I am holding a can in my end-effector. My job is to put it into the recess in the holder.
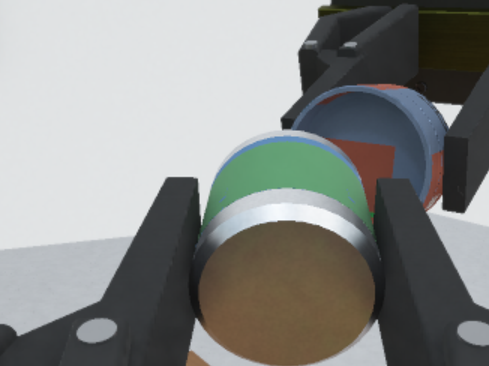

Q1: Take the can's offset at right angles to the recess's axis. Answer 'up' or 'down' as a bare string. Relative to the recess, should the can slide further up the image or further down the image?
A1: up

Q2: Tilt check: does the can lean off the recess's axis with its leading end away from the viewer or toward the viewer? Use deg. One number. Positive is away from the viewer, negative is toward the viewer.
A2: 20

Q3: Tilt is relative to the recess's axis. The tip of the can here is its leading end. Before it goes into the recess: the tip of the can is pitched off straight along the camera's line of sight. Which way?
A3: Away from the lens

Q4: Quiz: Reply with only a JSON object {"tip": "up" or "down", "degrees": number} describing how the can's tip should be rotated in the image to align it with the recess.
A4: {"tip": "down", "degrees": 24}

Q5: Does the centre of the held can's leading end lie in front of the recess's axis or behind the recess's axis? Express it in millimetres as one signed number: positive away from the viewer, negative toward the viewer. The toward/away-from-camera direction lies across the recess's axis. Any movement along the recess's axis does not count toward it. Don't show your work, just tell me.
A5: 4.5

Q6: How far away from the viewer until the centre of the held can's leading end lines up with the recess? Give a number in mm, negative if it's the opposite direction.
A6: -4.5
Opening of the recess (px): (353, 165)
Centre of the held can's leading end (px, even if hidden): (287, 198)
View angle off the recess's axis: 23°
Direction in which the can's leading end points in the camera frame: [0.01, -0.47, 0.88]
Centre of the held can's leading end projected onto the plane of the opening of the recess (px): (341, 179)
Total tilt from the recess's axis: 31°
